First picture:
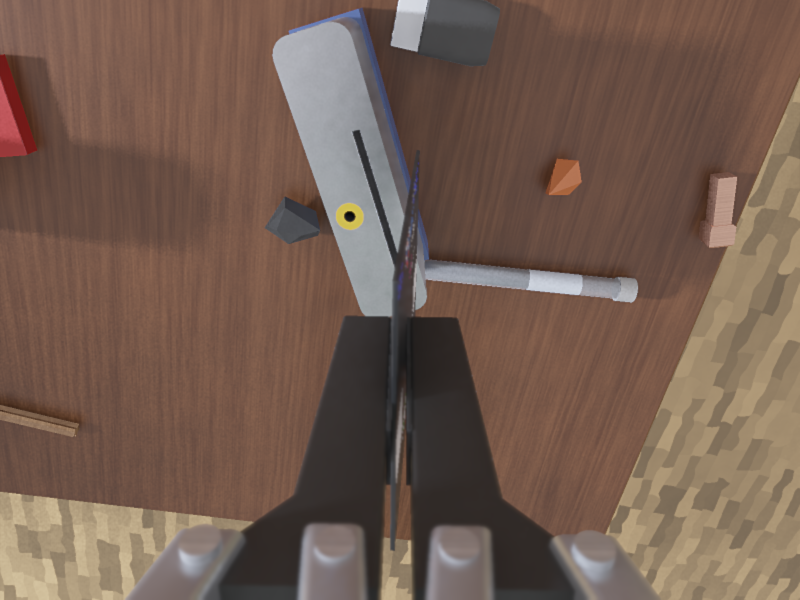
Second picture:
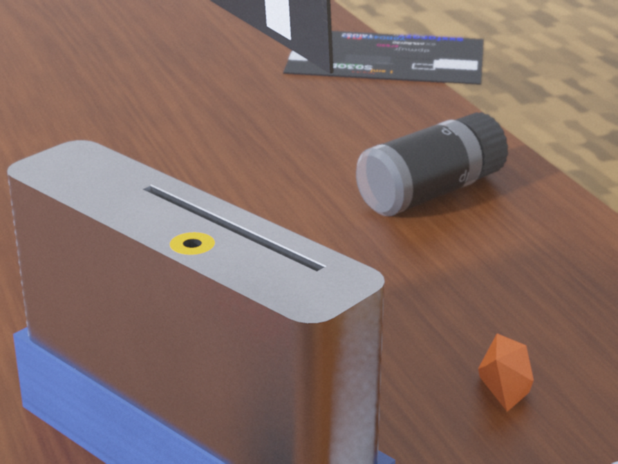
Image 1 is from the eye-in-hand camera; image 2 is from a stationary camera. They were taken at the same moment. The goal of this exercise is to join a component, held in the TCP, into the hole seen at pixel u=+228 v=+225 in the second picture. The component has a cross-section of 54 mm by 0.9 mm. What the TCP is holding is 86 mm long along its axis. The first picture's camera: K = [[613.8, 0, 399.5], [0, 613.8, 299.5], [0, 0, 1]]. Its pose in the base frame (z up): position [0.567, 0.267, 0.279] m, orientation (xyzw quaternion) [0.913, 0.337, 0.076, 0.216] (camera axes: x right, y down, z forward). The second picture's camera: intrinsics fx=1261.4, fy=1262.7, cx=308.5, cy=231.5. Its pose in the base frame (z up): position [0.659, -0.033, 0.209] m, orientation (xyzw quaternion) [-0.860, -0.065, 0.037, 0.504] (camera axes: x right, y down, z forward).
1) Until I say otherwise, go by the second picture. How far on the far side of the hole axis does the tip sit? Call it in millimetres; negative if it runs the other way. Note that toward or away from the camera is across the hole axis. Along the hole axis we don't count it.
8.4
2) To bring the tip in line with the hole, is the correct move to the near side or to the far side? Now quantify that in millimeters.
Near side, 8.4 mm
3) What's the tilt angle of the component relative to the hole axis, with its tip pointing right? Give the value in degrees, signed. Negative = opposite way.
3.1
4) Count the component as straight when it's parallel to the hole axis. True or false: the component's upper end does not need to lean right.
false
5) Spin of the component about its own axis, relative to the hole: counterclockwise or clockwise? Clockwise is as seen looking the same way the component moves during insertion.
Clockwise
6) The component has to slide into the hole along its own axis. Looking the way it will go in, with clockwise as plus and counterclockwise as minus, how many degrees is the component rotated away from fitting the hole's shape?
+16.6°
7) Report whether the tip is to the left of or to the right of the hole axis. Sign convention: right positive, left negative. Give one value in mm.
9.0
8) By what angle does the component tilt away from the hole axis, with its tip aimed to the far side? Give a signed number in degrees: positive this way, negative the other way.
1.2
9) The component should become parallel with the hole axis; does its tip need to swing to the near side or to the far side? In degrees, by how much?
Near side, 1.2°
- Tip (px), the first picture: (415, 244)
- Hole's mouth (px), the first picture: (379, 208)
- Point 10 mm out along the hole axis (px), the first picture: (378, 217)
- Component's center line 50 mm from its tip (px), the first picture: (406, 327)
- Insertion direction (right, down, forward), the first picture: [0.01, -0.45, 0.89]
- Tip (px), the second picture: (265, 33)
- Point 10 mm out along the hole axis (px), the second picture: (227, 185)
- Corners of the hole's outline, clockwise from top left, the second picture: (142, 188), (150, 184), (325, 266), (316, 271)
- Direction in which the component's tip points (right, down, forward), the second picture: [0.05, 0.86, 0.51]
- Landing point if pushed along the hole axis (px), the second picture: (267, 206)
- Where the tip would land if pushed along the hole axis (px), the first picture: (413, 200)
